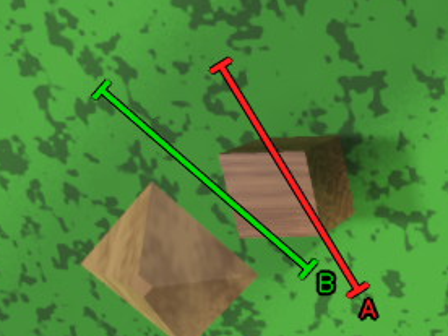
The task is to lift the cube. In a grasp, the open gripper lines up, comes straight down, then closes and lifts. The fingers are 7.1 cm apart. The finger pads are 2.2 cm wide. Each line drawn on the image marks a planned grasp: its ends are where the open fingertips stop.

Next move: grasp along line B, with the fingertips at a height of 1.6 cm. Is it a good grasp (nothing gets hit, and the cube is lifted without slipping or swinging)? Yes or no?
No
